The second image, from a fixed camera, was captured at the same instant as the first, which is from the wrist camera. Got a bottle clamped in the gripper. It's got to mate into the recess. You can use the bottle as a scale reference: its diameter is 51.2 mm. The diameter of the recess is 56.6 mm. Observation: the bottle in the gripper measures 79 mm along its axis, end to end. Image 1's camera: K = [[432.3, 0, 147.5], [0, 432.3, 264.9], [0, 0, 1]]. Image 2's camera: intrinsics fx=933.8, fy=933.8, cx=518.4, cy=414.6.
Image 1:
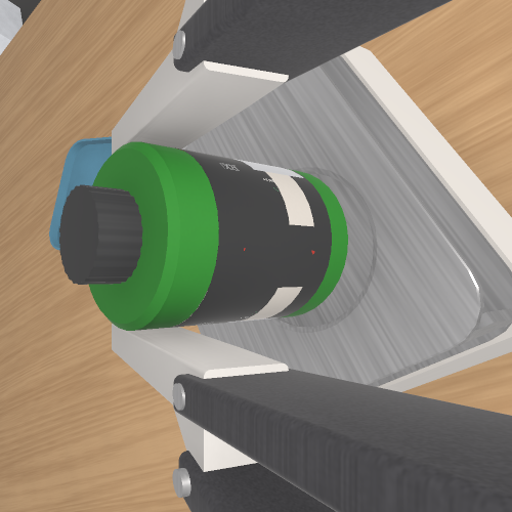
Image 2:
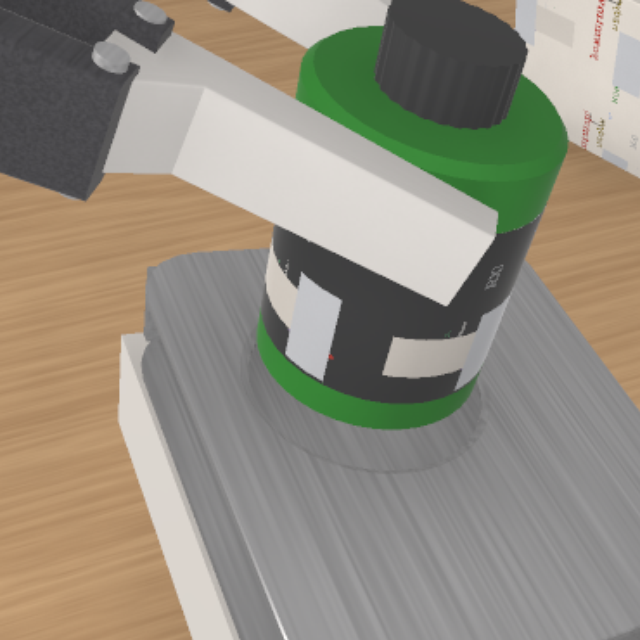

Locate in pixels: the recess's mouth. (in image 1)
(296, 250)
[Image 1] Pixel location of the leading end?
(284, 244)
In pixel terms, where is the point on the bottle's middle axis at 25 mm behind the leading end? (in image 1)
(233, 242)
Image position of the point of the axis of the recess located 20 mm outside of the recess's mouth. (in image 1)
(258, 249)
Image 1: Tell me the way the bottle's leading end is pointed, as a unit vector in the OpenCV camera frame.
[0.84, 0.01, 0.54]
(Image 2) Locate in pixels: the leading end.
(368, 353)
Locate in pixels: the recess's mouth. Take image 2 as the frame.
(370, 377)
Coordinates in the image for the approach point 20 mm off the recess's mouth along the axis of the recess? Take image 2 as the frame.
(388, 314)
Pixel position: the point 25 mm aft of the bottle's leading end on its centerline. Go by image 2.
(392, 269)
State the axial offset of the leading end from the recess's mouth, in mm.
9 mm
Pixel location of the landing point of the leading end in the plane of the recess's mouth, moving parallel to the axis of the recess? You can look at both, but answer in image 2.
(361, 380)
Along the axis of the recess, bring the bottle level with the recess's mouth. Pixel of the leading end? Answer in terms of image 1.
(300, 245)
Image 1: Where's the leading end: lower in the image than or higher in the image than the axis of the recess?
higher
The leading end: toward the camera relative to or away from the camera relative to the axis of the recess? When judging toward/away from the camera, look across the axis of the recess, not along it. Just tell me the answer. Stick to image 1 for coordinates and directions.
toward
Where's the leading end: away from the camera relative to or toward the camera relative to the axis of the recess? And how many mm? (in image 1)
toward, 2 mm
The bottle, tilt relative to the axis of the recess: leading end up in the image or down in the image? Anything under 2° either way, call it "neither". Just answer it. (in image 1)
neither
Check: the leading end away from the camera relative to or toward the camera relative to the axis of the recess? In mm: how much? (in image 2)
toward, 2 mm
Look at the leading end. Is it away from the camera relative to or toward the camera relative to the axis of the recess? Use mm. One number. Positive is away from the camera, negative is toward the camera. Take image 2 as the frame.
-2
